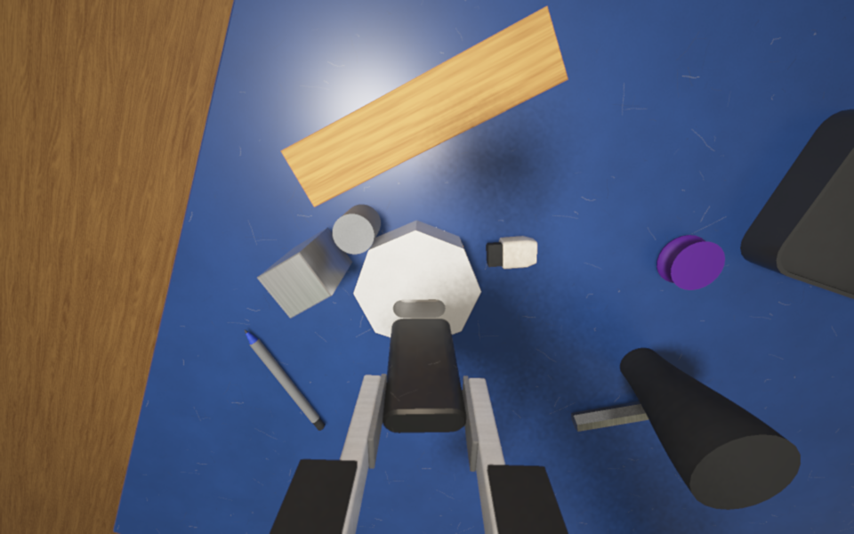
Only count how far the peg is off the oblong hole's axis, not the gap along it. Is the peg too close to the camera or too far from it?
Too close
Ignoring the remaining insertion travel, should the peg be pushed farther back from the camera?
Yes.
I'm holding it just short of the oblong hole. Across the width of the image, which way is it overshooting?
To the right.
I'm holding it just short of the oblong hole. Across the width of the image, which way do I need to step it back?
To the left.
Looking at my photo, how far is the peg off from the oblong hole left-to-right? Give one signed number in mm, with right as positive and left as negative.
+1.5 mm
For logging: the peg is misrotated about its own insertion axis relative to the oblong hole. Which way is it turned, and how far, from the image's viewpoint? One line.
clockwise 2 degrees
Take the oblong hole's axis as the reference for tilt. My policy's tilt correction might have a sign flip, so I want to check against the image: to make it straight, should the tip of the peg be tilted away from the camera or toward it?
The tip should be tilted away from the camera.
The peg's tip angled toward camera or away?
toward
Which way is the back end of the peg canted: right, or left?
It's canted right.
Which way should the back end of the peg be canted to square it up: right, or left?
It should be canted left.
